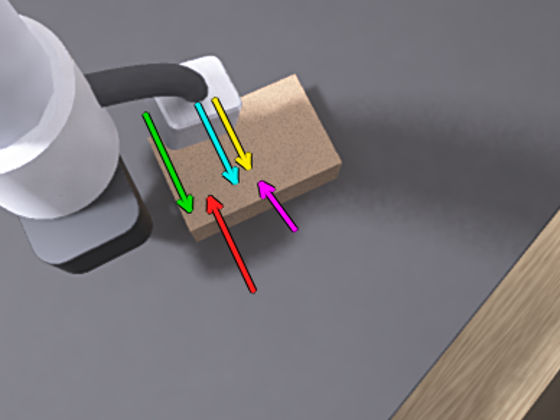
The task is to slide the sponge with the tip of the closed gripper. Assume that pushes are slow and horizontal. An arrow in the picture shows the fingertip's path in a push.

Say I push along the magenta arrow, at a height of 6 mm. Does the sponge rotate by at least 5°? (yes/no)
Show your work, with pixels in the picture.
The push goes from (294, 229) to (261, 183).
In the picture, it goes mostly up.
The center of mass is at (245, 158). Projected to the push's height, it's at (246, 163).
The push's line passes through the center of mass.
Pushing up, through the center of mass, slides it with almost no turn.
Answer: no
